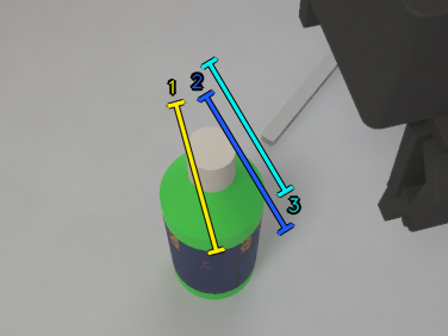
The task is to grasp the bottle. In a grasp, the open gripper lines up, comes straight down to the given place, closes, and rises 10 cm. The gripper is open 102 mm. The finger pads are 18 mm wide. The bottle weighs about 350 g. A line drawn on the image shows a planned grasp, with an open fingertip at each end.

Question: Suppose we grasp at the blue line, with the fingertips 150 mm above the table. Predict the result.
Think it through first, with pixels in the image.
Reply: Open fingertips: (205, 96) and (285, 228)
Way in: clear.
The fingers overlap it by 26 mm from their tips.
They meet a corner or a slope.
That's too steep for friction to hold.
Answer: It slips out as the fingers close.
